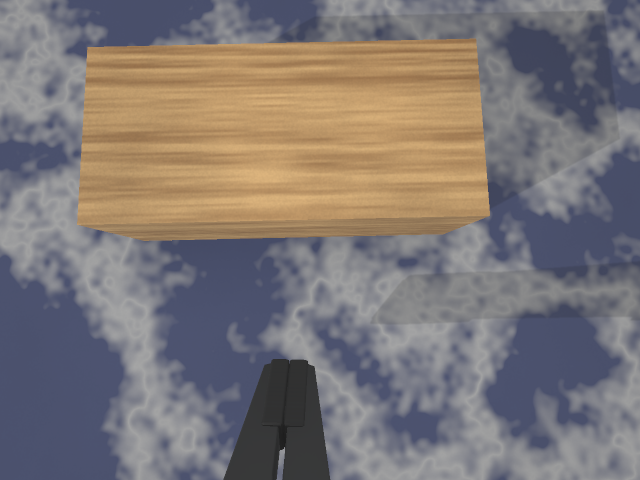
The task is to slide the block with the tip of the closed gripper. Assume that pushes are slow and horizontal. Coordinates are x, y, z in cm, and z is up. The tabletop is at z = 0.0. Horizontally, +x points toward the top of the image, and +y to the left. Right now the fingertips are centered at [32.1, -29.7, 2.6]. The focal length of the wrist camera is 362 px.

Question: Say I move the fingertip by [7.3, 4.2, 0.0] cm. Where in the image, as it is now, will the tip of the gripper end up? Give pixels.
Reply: [182, 172]

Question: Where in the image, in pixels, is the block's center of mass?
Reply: [288, 152]

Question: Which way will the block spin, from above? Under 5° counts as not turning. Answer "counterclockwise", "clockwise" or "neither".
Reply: clockwise
